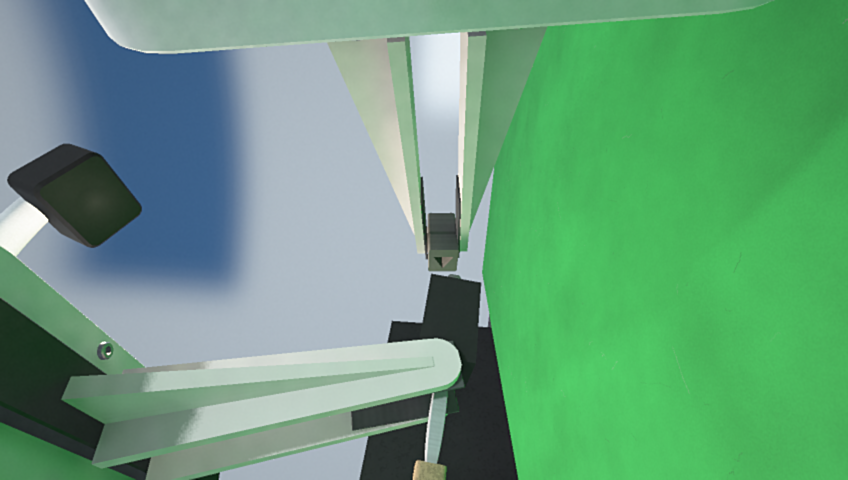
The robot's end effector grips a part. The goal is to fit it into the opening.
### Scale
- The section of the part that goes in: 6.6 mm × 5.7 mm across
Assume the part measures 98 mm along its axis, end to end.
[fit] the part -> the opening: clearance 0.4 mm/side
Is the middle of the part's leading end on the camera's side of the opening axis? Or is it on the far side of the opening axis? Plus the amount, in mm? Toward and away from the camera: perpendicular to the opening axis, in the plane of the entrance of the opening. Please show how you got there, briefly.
Tip at [454, 276], opening at [443, 260]
Gap along the axis ≈ 10.6 mm
Pushed straight in, it lands at [452, 256]
Its miss has a component of 4.2 px towards the camera
Scale that way ≈ 1.64 px/mm
Offset = 4.2 / 1.64 = 2.6 mm
So: 2.6 mm to the camera's side
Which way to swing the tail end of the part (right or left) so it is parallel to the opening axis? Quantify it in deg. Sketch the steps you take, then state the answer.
Tip at [454, 276]
50 mm back along its center line: [438, 406]
If it were straight, that would be at [466, 405]
The difference has a component of 28.2 px left
At about 3.33 px/mm, that's 28.2 / 3.33 = 8.5 mm
Its tail end leans asin(8.5 / 50) = 10° that way, so its tip points right
So: 10 deg right
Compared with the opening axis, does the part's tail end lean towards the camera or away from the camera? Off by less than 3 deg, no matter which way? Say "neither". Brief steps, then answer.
If it were straight, the part would be seen about 51° from end-on
It's seen about 53° from end-on
Its tail end leans 53 - 51 = 2° away from the camera, so its tip points towards the camera
So: neither
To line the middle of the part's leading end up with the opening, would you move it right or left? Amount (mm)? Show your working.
Tip at [454, 276], opening at [443, 260]
Gap along the axis ≈ 10.6 mm
Pushed straight in, it lands at [452, 256]
Its miss has a component of 9.9 px right
Scale that way ≈ 2.46 px/mm
Offset = 9.9 / 2.46 = 4.0 mm
So: 4.0 mm left
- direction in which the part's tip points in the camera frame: [0.16, -0.73, 0.66]
